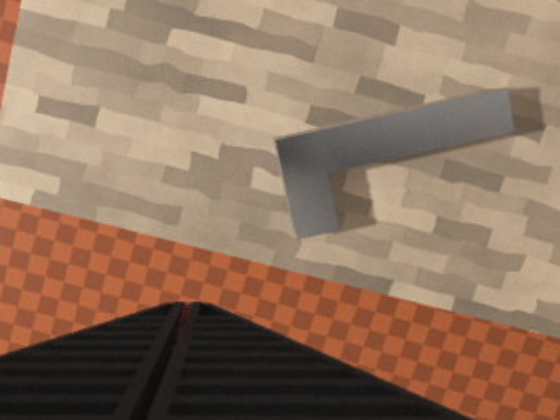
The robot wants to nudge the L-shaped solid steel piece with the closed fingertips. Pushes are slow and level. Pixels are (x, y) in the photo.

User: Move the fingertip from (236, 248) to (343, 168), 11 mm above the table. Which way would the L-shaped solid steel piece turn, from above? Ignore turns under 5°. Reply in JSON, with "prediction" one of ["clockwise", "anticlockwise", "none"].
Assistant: {"prediction": "none"}
